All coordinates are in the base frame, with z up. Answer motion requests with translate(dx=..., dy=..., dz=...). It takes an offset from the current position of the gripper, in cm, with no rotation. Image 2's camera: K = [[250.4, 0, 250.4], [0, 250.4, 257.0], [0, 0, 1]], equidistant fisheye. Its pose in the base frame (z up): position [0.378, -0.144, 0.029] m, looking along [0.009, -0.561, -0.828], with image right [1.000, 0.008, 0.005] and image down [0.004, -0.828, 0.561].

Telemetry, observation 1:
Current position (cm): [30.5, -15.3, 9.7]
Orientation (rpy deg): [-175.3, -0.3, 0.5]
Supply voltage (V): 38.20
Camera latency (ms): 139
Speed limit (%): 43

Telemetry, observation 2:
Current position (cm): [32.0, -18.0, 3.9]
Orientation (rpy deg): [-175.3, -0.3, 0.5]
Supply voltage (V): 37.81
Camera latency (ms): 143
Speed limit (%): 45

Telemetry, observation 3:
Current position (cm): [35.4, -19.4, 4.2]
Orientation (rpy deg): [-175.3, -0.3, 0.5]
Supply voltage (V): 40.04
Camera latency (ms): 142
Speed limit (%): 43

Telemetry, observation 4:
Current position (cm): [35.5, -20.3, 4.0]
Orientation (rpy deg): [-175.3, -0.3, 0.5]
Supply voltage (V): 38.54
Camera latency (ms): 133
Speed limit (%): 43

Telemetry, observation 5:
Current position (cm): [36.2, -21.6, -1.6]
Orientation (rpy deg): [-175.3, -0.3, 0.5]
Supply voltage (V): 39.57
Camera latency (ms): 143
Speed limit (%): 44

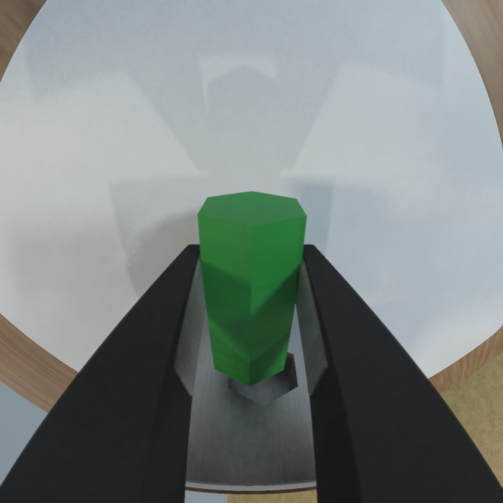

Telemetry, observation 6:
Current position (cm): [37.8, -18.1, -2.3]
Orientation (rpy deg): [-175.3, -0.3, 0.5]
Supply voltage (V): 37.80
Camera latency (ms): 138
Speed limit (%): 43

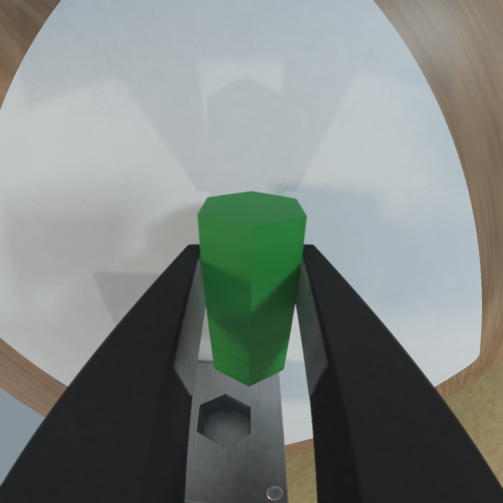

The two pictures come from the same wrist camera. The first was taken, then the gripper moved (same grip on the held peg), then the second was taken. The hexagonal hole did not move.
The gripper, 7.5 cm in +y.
translate(dx=0.0, dy=7.5, dz=0.0)
